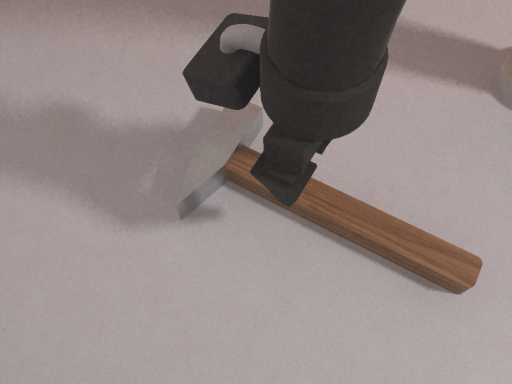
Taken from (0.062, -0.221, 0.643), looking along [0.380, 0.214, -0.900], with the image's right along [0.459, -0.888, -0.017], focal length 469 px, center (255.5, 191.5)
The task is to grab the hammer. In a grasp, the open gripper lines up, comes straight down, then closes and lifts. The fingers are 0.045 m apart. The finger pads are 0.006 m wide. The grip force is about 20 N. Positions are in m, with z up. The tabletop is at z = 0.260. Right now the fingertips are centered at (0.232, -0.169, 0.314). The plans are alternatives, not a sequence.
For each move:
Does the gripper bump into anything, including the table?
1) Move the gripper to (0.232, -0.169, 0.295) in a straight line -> No
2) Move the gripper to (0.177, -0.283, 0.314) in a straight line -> No
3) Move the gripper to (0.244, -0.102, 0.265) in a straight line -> Yes
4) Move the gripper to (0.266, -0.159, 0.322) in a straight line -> No
